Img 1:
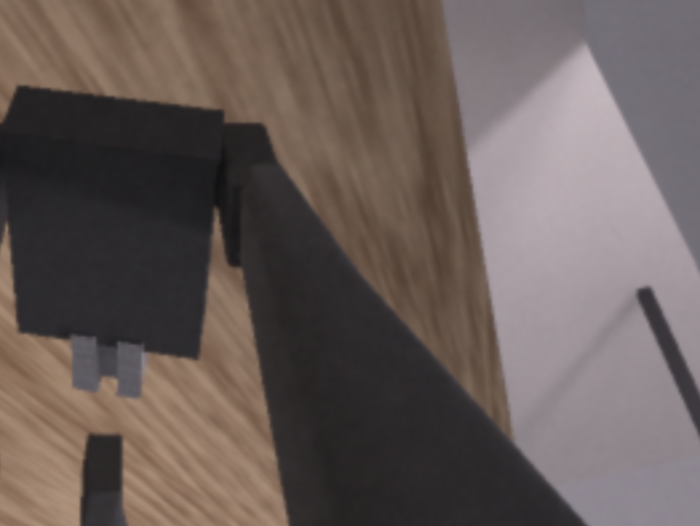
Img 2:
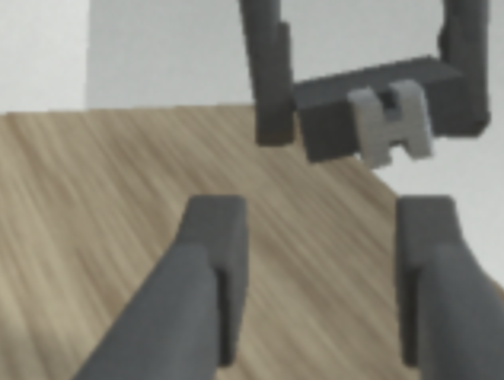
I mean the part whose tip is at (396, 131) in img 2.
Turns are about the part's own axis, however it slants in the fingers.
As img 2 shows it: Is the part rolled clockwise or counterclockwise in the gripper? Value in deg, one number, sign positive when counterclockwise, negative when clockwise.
10
